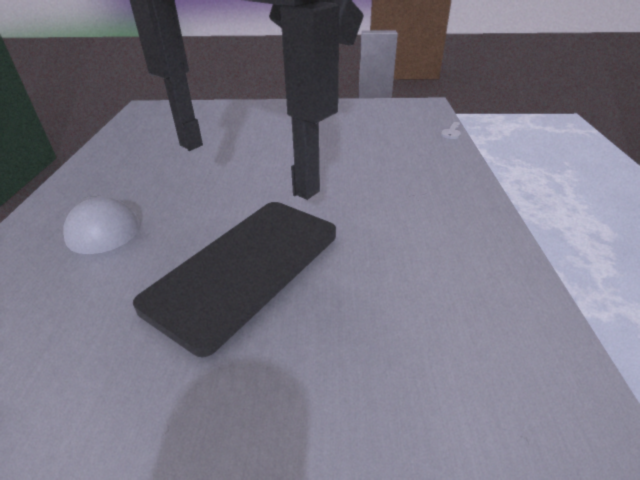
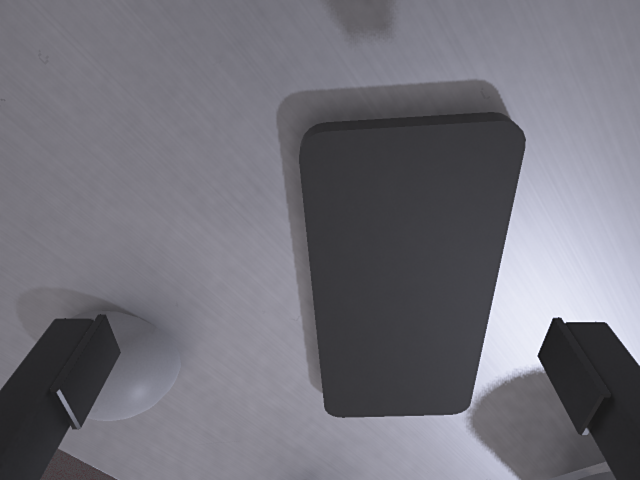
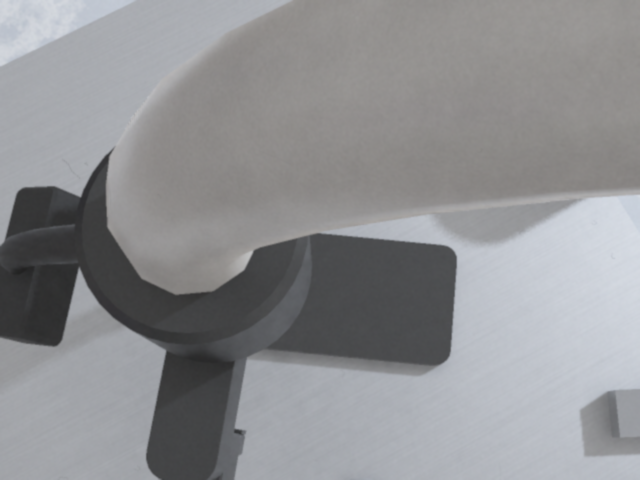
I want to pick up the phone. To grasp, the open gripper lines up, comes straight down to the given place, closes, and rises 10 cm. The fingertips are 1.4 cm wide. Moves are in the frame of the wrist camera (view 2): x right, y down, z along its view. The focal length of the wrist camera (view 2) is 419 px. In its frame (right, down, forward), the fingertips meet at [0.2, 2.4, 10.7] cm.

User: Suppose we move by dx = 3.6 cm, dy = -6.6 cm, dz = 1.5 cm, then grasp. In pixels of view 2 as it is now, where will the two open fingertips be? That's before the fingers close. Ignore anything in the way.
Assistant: [260, 97] and [638, 95]

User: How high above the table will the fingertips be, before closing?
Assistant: 0.8 cm

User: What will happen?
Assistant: The fingers miss it, and close on air.
